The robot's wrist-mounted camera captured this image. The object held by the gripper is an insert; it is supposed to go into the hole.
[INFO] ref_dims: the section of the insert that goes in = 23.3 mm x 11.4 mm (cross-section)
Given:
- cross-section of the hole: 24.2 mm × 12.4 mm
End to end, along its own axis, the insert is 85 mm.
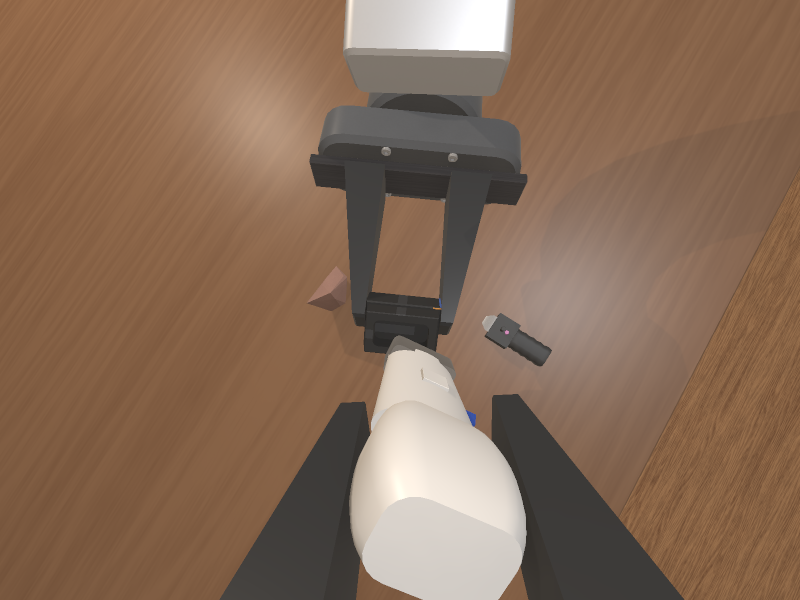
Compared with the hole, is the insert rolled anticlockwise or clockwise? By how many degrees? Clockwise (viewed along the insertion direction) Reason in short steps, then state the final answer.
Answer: Across its leading end, its midline runs from [390, 346] to [445, 371]
Matched to the hole, that would run from [388, 356] to [448, 362]
So it's rolled about 21° clockwise
Answer: 21° clockwise
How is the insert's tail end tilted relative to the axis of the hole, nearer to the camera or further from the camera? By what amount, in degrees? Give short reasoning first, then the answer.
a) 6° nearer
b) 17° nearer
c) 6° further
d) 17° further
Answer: If it were straight, the insert would be seen about 27° from end-on
It's seen about 21° from end-on
Its tail end leans 27 - 21 = 6° nearer to the camera, so its leading end points further from the camera
Answer: a
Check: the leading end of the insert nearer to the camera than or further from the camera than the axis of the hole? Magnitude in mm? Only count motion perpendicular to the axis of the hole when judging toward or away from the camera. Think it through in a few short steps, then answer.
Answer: Leading end at [418, 359], hole at [400, 335]
Gap along the axis ≈ 27.7 mm
Pushed straight in, it lands at [418, 330]
Its miss has a component of 6.5 px nearer to the camera
Scale that way ≈ 2.13 px/mm
Offset = 6.5 / 2.13 = 3.1 mm
Answer: 3.1 mm nearer
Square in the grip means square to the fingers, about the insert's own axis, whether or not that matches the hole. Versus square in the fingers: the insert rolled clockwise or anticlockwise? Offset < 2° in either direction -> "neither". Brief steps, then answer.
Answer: Across its leading end, its midline runs from [390, 346] to [445, 371]
Square in the fingers, that would run from [388, 361] to [448, 357]
So it's rolled about 30° clockwise
Answer: clockwise
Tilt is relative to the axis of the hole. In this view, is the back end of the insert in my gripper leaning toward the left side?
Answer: No
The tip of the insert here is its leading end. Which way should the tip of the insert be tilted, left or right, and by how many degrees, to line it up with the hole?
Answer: Right, 2 degrees
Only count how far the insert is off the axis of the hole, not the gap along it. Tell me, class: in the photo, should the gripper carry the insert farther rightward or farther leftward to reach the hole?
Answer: It should carry it farther leftward.
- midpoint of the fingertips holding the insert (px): [429, 421]
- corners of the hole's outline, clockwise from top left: [373, 319], [429, 325], [426, 351], [372, 345]
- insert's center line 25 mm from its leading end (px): [421, 388]
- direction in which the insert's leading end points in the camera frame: [0.00, -0.22, 0.97]
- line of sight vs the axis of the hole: 23°
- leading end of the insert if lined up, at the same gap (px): [396, 365]
